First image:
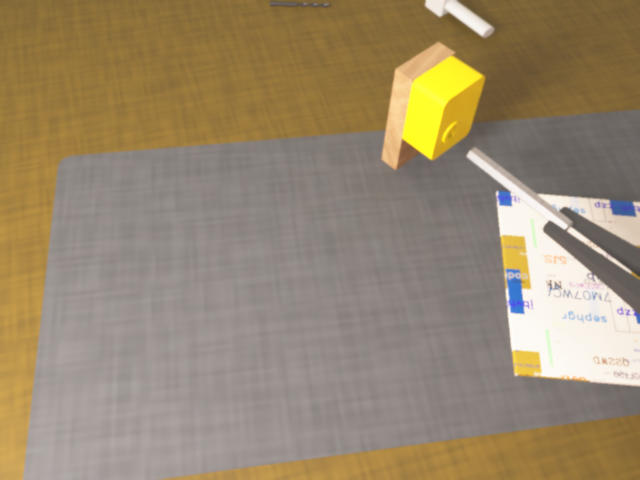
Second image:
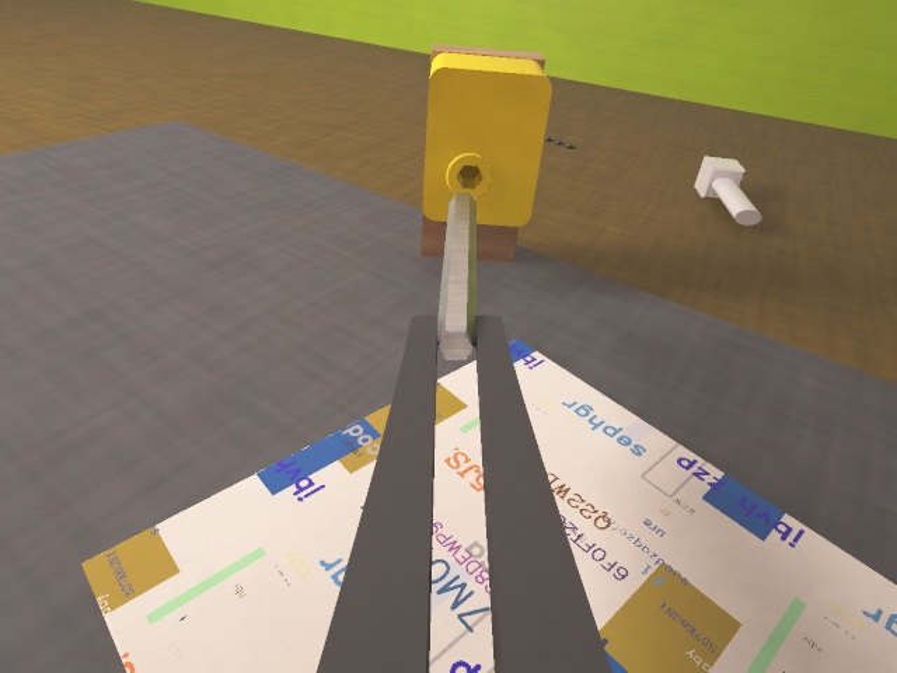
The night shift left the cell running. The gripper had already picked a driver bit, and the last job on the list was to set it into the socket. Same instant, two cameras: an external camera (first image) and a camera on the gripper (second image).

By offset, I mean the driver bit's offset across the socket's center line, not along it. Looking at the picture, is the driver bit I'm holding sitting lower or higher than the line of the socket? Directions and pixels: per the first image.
lower
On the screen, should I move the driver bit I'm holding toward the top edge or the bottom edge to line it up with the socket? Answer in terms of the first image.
top
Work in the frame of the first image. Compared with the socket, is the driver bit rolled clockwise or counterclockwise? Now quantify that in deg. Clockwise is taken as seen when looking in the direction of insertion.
Counterclockwise, 4 degrees
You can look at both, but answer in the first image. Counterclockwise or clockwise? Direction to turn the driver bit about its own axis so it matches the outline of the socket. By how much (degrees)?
Clockwise, 4 degrees
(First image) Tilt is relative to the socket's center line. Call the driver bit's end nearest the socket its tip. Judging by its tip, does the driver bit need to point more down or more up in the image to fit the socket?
down
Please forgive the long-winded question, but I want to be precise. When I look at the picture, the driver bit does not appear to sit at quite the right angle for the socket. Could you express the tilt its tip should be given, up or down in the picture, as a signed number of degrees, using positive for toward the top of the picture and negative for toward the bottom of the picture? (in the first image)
-2°
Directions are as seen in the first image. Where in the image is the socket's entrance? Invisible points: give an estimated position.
(452, 132)
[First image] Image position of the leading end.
(470, 152)
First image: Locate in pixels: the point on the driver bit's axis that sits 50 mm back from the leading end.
(539, 204)
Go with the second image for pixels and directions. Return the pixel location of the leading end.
(462, 203)
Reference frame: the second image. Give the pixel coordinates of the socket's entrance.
(469, 177)
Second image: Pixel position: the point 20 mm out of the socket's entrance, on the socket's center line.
(471, 201)
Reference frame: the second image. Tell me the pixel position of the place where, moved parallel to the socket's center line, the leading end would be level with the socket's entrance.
(462, 183)
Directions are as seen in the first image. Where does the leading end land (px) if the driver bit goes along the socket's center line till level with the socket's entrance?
(449, 137)
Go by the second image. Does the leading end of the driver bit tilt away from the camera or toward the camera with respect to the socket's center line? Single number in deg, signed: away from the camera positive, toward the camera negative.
-1
